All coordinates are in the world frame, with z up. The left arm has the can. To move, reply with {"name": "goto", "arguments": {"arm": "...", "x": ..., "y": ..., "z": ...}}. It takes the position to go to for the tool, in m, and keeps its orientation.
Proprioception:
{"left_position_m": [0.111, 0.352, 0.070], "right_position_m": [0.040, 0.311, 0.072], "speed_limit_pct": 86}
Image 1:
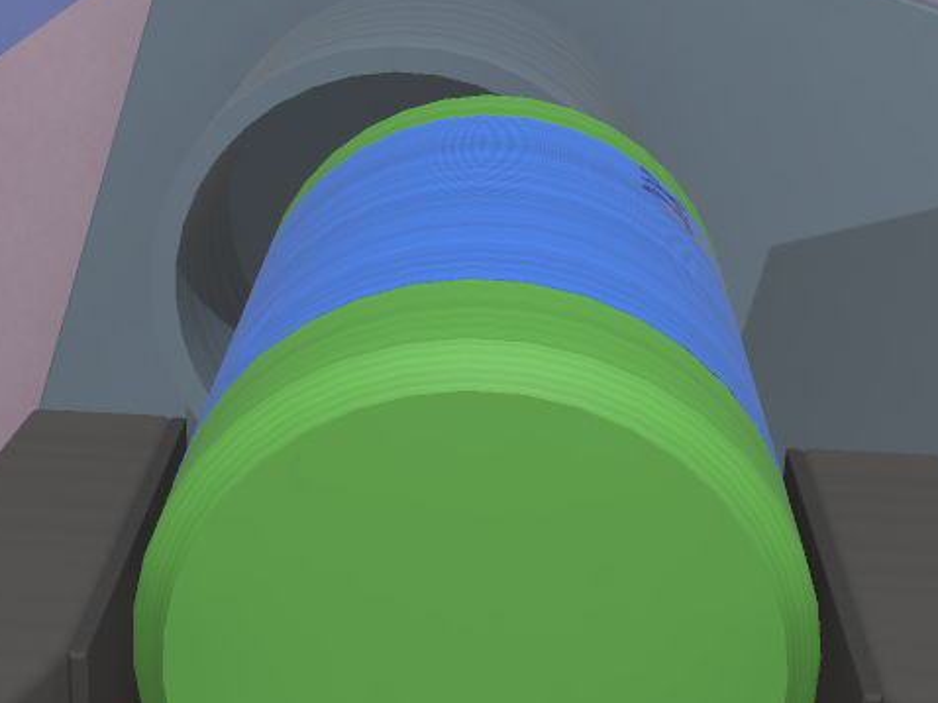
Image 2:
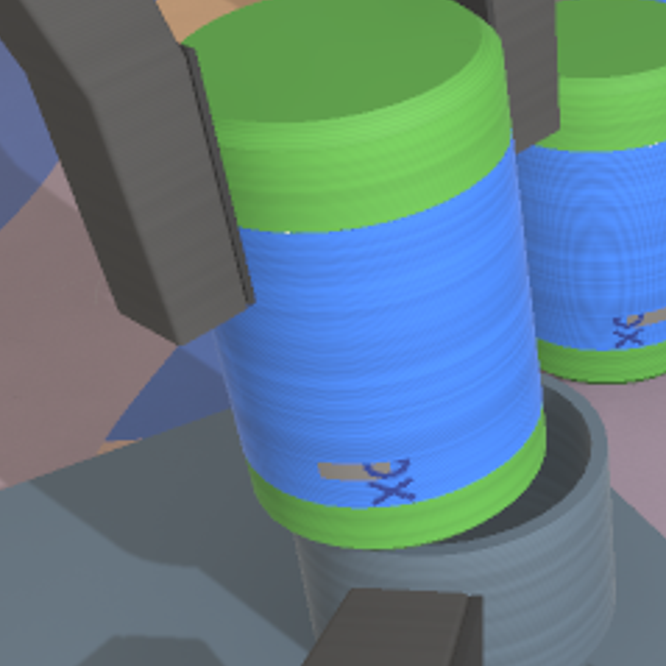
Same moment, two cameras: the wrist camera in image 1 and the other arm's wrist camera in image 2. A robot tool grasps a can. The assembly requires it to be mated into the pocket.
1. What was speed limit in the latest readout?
86%

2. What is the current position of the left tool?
[0.111, 0.352, 0.070]
